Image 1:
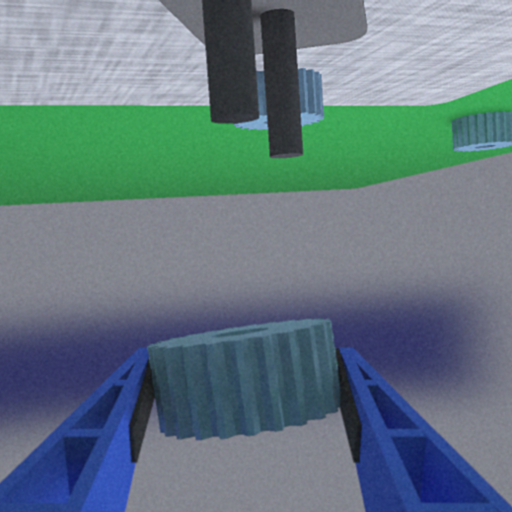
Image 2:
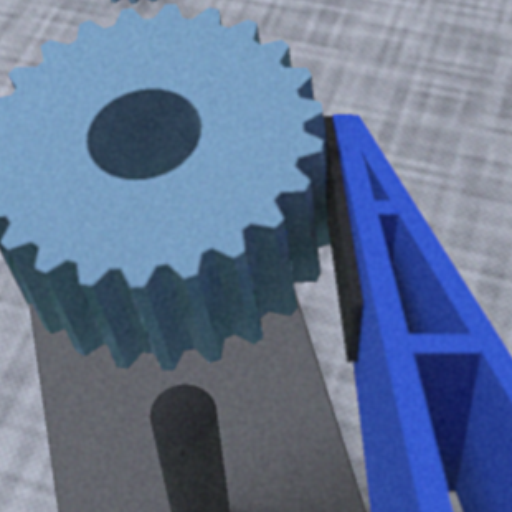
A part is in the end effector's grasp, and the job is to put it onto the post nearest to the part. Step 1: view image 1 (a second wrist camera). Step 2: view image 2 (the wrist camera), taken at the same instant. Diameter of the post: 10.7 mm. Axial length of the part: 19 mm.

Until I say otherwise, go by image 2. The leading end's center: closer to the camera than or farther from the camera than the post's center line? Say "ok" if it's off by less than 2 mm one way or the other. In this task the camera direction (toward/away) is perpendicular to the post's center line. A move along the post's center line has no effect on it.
ok
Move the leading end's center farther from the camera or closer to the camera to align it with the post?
Closer
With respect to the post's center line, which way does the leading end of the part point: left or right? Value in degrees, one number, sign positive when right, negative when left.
5
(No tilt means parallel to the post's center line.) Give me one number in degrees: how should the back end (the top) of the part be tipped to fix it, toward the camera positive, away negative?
-2°
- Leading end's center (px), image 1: (239, 332)
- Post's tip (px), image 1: (235, 119)
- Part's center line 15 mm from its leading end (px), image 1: (248, 398)
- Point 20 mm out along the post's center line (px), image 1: (241, 211)
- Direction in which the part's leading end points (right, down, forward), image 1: [-0.14, -0.99, -0.02]
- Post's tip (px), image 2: (183, 414)
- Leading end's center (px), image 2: (171, 225)
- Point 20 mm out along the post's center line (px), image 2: (171, 347)
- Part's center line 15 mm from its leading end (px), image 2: (150, 153)
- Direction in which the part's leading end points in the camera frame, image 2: [0.14, 0.60, 0.79]
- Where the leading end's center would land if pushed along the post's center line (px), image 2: (199, 403)
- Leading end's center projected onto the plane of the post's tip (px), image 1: (224, 121)
